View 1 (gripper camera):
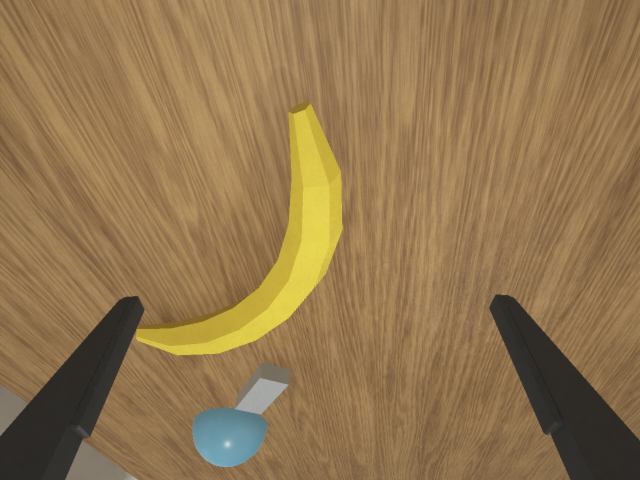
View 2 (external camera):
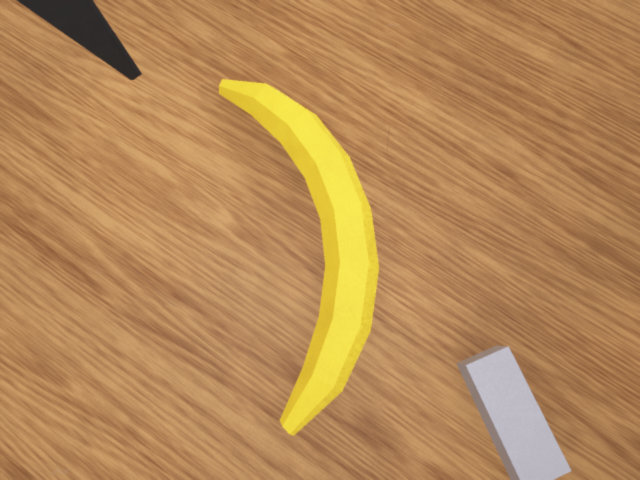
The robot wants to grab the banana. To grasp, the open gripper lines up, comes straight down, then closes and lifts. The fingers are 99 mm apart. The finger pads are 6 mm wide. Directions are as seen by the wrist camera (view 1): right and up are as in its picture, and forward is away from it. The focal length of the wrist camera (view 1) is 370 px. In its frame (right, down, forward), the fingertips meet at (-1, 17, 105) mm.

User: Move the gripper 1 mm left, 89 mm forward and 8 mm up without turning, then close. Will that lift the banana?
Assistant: Yes.

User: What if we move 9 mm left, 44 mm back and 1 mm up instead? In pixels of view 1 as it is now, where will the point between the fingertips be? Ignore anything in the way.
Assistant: (261, 340)
